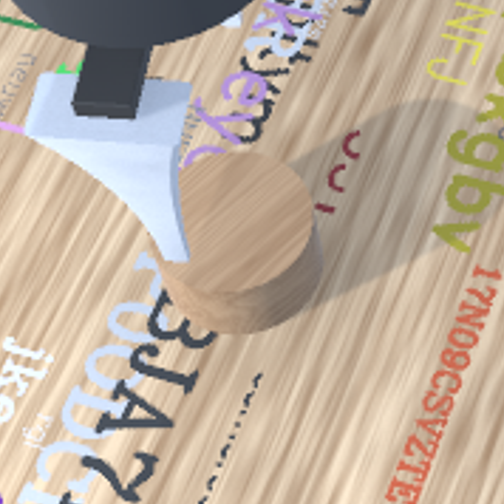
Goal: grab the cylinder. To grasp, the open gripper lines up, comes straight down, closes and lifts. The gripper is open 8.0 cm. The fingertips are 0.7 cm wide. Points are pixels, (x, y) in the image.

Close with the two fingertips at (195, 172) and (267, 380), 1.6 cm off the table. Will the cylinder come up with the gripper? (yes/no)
yes
